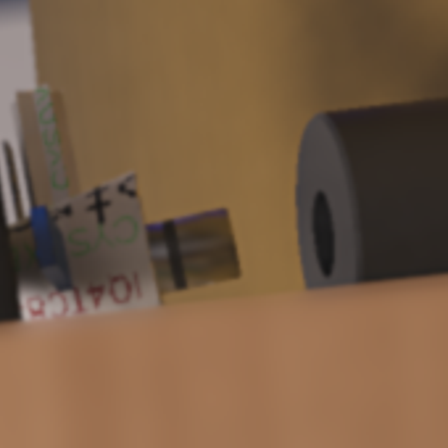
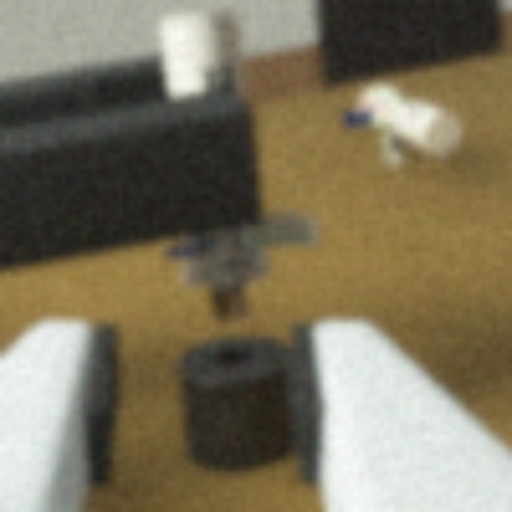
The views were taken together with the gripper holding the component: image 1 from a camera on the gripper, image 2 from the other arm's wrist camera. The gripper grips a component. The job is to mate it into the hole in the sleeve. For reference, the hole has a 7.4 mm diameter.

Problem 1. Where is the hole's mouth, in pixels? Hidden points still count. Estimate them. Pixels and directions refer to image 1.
(323, 234)
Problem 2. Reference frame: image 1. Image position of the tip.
(234, 242)
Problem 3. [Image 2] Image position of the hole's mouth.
(234, 356)
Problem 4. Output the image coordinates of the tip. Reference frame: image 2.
(230, 317)
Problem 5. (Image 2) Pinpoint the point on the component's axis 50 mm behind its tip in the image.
(202, 35)
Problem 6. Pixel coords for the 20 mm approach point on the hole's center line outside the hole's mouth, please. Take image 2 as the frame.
(223, 252)
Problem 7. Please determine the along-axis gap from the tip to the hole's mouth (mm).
7.7 mm
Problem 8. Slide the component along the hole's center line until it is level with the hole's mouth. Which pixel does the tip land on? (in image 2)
(235, 357)
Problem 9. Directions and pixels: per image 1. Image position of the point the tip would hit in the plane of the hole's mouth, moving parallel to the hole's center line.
(323, 232)
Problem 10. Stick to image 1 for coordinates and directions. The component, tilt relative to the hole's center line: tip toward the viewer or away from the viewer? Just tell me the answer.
Toward
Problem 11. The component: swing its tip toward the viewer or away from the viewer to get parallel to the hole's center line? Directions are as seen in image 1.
Away
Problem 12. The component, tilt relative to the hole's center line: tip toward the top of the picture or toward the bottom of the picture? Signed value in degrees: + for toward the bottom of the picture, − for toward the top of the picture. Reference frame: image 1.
-6
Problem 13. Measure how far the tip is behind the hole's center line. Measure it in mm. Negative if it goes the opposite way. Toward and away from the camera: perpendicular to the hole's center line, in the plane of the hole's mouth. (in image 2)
-0.1
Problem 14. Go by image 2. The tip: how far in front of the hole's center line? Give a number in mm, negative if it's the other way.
0.1
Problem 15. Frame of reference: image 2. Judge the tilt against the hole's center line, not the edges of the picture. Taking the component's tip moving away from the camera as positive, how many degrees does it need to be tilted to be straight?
10°
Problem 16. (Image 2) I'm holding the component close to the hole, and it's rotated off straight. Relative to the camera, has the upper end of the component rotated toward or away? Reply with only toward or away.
away
